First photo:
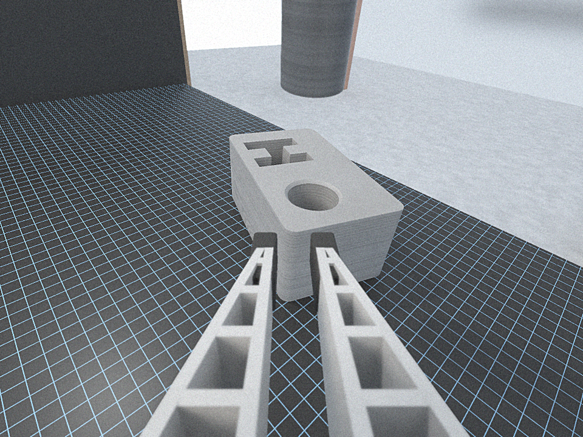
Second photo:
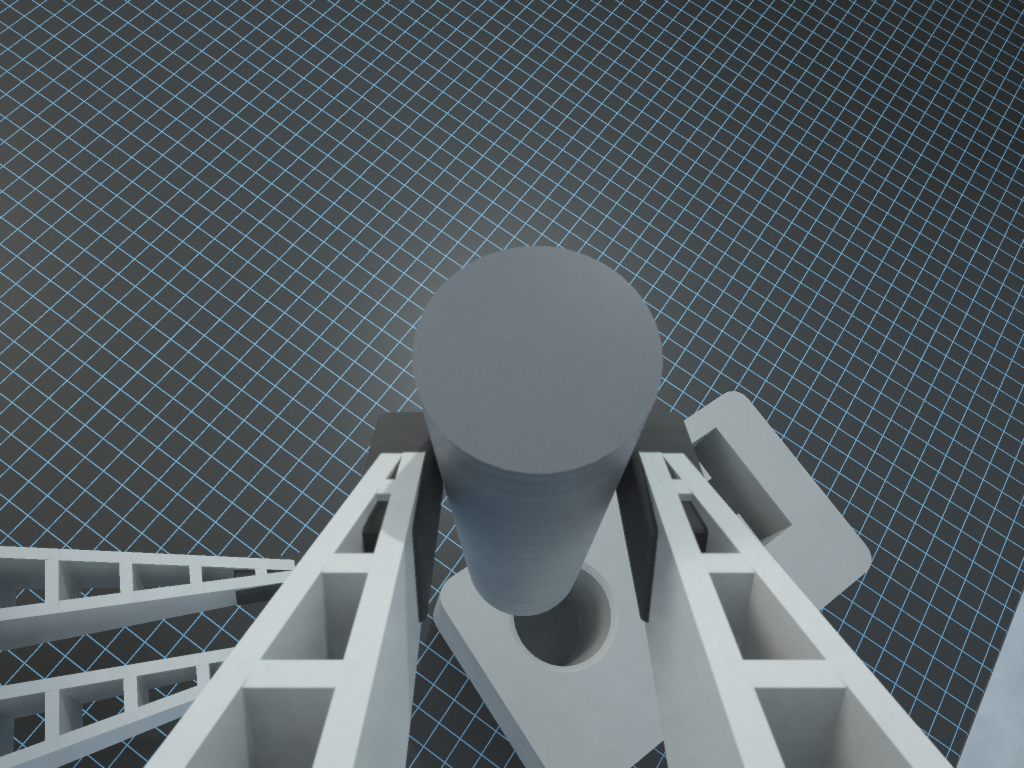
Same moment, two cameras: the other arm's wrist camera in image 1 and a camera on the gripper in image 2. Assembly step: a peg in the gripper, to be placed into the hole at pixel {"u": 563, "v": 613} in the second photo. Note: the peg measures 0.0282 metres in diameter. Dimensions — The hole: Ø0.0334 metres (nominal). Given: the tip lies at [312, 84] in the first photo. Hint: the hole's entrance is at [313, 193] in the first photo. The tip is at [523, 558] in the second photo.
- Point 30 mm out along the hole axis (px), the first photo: [319, 150]
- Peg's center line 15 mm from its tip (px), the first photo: [315, 47]
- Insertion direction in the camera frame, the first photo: [-0.06, 0.79, 0.61]
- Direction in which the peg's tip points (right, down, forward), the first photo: [-0.03, 0.71, 0.70]
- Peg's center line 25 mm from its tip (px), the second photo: [524, 537]
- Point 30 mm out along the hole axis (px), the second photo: [582, 601]
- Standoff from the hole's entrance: 0.070 m
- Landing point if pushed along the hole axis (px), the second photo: [493, 595]
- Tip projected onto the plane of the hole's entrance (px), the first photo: [298, 213]
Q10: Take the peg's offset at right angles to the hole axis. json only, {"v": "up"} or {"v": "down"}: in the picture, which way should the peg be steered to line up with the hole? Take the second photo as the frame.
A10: {"v": "down"}
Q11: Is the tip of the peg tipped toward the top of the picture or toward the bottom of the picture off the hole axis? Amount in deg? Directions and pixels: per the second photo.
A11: 0.6° down
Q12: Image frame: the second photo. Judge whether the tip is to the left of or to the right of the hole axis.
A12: Left
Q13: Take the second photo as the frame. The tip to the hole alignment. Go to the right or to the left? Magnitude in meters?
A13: 0.024 m right
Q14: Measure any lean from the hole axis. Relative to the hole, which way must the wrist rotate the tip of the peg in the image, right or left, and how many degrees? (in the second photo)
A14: Left, 7.4 degrees
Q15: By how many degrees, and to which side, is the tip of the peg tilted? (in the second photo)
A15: 7.4° to the right
